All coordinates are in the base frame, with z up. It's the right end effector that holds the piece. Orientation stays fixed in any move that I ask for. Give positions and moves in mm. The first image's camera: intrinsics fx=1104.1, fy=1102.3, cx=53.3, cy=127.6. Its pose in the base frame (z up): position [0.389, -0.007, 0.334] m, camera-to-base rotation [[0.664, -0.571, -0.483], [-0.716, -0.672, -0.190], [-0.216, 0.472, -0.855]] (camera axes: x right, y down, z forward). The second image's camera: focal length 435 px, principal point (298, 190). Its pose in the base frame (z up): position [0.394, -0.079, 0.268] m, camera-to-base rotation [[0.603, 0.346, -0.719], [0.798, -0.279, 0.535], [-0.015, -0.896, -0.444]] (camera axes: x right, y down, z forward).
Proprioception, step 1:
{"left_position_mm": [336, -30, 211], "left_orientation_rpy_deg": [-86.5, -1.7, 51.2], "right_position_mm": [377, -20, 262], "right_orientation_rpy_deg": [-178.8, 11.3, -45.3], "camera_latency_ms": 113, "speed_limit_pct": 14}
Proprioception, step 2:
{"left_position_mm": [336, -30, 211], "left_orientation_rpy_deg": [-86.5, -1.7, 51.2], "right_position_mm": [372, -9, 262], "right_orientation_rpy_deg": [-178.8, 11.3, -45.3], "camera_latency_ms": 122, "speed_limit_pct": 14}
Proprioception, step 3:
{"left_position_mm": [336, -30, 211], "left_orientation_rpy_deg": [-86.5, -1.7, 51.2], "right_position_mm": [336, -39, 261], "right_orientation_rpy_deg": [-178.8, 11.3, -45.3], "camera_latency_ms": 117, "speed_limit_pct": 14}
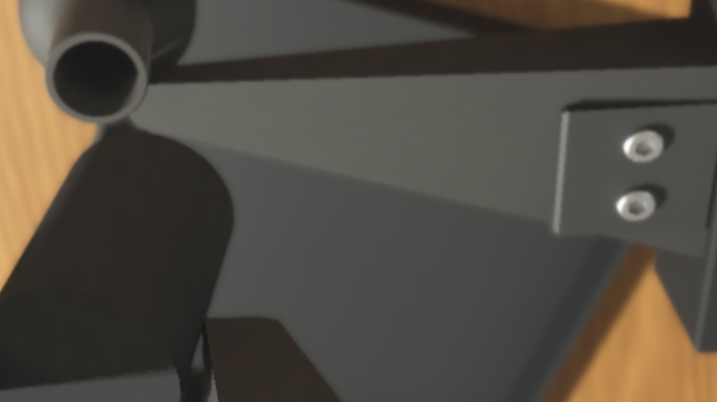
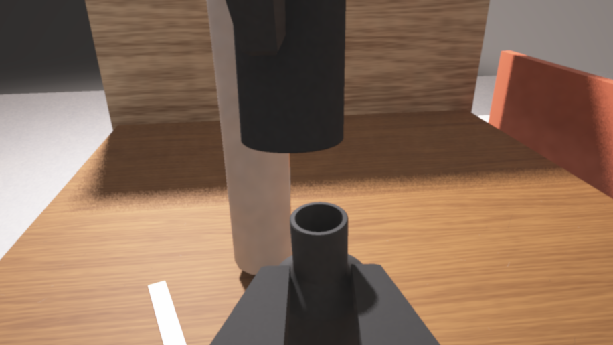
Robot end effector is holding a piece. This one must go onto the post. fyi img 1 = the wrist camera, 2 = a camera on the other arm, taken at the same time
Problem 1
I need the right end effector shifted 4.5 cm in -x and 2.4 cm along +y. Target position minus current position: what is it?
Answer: [-45, 24, 0]

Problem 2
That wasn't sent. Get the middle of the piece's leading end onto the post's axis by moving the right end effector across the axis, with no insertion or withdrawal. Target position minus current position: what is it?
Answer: [-2, 7, 1]

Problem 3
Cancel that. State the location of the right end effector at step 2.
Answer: [372, -9, 262]
